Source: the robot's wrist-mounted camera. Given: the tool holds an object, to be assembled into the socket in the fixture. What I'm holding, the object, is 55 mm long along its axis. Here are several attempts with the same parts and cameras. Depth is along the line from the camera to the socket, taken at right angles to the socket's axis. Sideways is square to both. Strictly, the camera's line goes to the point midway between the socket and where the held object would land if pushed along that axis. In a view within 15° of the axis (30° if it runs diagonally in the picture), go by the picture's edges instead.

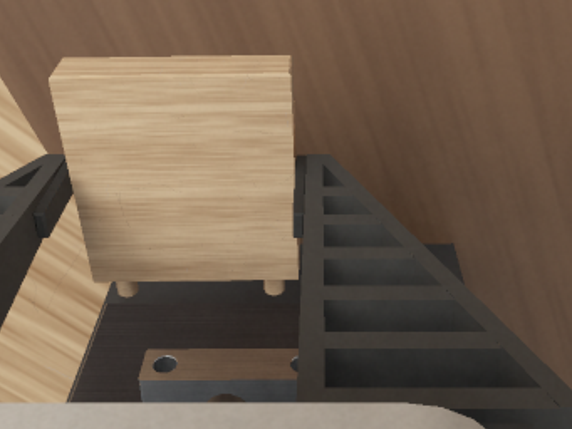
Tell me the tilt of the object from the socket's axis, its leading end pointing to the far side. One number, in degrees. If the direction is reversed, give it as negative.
3

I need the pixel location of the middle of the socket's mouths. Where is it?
(233, 364)

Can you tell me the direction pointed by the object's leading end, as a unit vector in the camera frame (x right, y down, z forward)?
[0.01, 0.84, 0.54]

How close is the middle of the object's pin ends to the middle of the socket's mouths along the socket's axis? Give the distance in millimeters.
21.5 mm

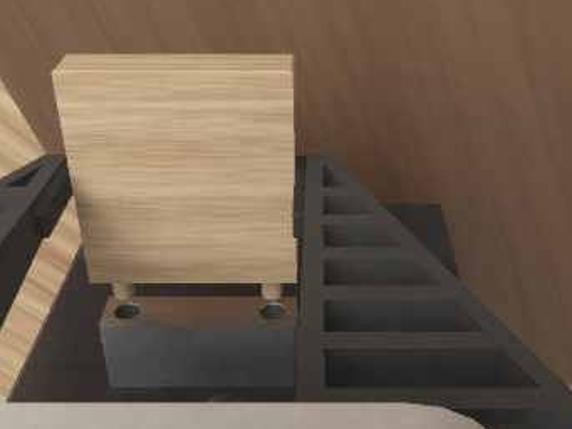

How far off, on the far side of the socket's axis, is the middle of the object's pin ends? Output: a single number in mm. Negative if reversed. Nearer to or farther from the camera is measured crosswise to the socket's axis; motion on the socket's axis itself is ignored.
0.0

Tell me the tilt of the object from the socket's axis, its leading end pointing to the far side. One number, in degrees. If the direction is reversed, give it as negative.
0

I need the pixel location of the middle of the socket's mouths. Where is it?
(200, 311)

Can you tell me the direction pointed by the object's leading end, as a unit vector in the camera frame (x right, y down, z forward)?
[0.00, 0.87, 0.50]

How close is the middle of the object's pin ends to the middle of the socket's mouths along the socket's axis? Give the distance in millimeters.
4.3 mm

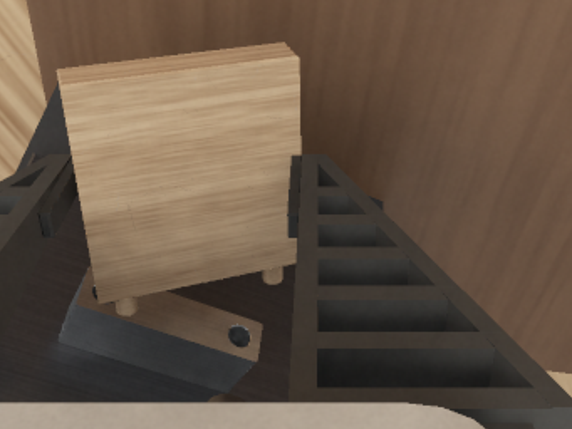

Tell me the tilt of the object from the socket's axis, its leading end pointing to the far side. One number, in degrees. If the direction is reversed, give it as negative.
-9

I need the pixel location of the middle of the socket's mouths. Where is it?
(174, 314)

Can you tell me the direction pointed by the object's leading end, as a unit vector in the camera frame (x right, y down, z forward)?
[0.00, 0.87, 0.50]

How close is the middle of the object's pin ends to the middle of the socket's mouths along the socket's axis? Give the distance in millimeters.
10.7 mm
